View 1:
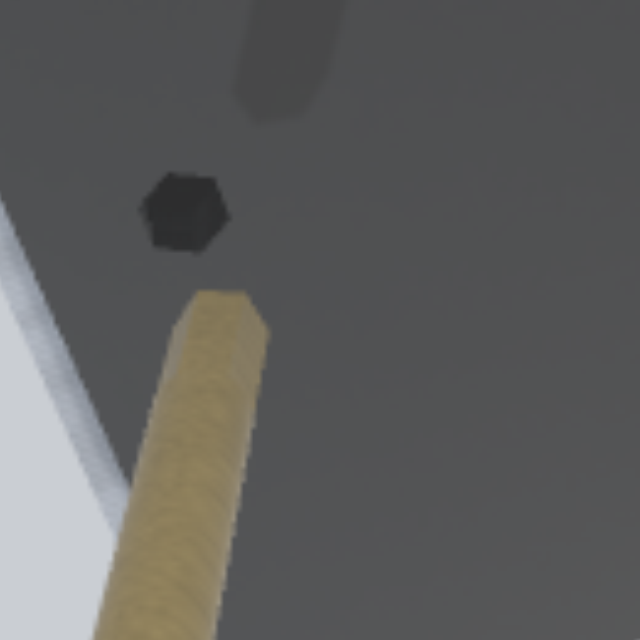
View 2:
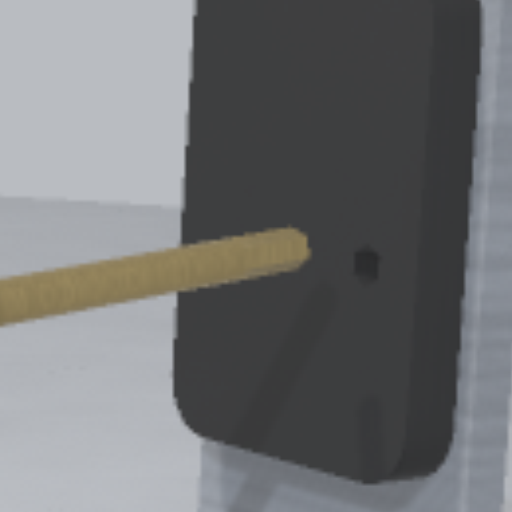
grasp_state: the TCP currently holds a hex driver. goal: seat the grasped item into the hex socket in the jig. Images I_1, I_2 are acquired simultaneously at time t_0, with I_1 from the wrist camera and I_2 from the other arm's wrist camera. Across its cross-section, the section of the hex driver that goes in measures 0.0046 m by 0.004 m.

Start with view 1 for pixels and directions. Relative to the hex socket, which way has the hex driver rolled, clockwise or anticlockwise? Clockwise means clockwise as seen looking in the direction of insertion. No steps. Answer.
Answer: Anticlockwise

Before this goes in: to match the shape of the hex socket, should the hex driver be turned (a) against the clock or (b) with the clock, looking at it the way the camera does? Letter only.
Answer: b

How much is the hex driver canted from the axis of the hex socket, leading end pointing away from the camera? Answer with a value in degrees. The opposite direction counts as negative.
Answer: 3

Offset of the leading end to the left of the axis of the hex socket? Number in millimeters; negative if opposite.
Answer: -0.5

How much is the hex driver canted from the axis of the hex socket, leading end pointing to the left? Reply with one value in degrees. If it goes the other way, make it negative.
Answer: -10

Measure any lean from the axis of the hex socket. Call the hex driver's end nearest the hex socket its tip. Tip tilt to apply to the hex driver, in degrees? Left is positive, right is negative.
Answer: +10°
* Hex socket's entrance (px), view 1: (184, 213)
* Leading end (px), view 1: (221, 327)
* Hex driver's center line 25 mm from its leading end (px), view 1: (167, 575)
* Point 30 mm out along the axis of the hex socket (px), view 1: (246, 483)
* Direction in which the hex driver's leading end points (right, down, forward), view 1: [0.19, -0.40, 0.90]
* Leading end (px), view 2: (295, 247)
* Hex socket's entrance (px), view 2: (366, 265)
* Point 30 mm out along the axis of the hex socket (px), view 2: (139, 275)
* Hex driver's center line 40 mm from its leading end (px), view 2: (14, 299)
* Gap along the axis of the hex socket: 9.8 mm
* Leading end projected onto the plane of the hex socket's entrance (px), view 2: (366, 245)
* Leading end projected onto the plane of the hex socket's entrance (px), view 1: (202, 249)

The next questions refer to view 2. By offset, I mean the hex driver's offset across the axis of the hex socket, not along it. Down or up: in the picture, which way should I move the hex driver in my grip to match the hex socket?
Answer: down

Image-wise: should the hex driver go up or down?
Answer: Down

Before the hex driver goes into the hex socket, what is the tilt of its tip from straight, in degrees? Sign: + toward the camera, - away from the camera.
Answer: -9°

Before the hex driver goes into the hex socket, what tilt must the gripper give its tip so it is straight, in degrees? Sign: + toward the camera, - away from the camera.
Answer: +9°
